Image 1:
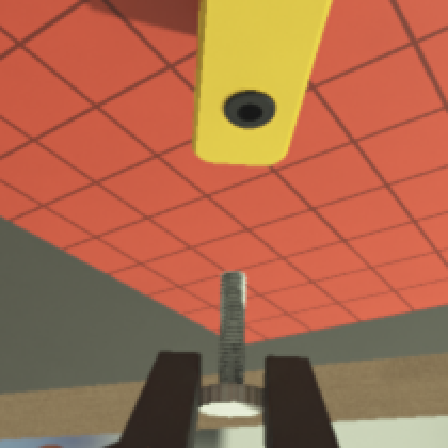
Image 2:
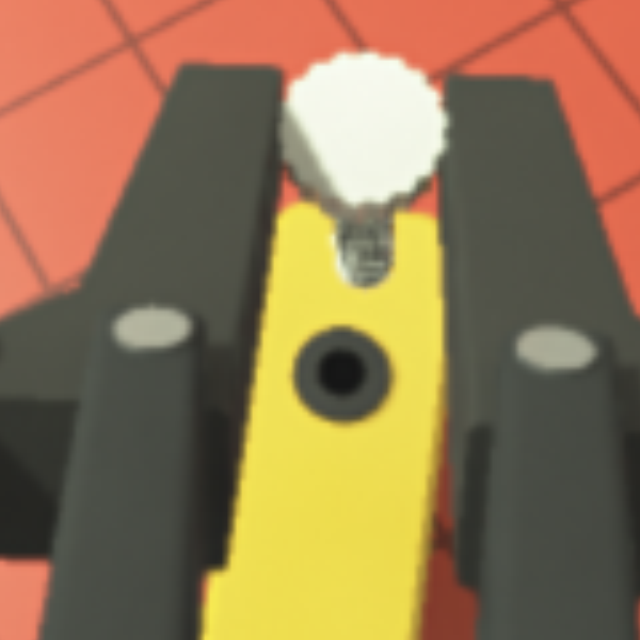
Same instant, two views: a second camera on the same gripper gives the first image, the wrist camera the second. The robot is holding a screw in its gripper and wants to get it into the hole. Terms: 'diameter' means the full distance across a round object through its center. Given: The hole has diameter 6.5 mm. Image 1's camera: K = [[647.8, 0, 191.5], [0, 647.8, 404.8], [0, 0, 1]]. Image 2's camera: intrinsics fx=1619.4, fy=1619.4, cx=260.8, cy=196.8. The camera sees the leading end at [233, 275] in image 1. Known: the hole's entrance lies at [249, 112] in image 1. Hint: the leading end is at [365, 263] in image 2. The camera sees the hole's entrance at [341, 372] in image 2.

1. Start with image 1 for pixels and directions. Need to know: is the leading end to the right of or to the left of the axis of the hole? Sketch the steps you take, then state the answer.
Leading end at [233, 275], hole at [249, 112]
Gap along the axis ≈ 44.0 mm
Pushed straight in, it lands at [238, 109]
Its miss has a component of 11.3 px to the left
Scale that way ≈ 4.1 px/mm
Offset = 11.3 / 4.1 = 2.8 mm
So: Left
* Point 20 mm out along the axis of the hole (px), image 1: [247, 185]
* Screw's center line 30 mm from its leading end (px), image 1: [231, 404]
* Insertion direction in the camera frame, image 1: [0.05, -0.97, 0.24]
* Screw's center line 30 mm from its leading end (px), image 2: [361, 133]
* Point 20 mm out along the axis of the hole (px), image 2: [340, 324]
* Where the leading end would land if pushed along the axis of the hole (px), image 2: [362, 382]
